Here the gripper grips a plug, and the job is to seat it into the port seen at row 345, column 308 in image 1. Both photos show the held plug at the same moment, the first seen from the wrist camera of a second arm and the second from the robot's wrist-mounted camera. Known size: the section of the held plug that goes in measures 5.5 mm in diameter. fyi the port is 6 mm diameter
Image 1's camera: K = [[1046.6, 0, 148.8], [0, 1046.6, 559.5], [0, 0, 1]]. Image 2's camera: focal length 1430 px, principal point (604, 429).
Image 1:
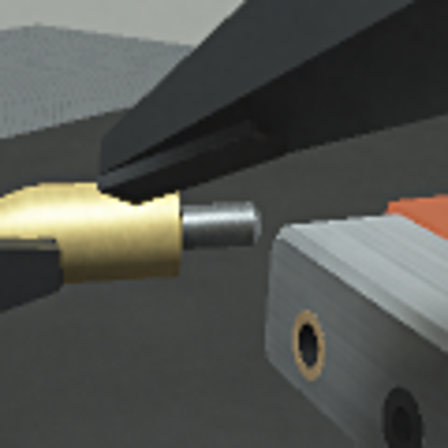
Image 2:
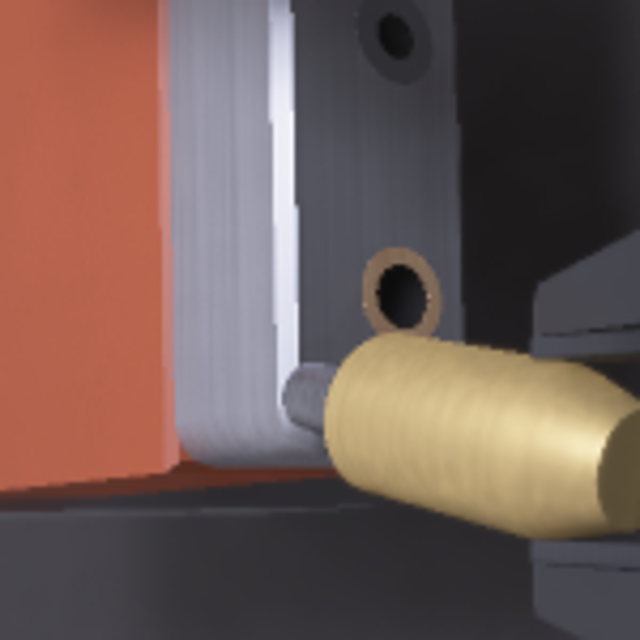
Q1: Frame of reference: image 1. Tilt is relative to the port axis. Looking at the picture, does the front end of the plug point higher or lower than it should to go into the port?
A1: lower
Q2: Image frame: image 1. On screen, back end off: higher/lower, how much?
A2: Higher, 3°
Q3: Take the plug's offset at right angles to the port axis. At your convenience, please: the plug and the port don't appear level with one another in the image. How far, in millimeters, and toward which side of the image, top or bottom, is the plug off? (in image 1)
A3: Toward the top, 16.4 mm
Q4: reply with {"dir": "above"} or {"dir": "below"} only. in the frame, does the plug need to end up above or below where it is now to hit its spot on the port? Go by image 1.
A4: {"dir": "below"}
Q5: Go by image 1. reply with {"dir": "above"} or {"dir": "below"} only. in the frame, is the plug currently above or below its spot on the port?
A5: {"dir": "above"}
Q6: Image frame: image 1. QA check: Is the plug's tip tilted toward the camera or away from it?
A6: The tip is tilted 13° toward the camera.
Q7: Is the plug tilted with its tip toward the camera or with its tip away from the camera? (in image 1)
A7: It's tilted 13° with its tip toward the camera.
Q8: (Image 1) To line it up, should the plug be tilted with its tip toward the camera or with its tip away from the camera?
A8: Tilt it 13° with its tip away from the camera.
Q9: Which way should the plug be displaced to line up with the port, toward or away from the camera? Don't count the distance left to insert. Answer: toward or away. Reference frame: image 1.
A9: toward
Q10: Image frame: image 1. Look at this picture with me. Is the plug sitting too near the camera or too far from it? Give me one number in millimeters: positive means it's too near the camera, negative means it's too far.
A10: -4.0 mm
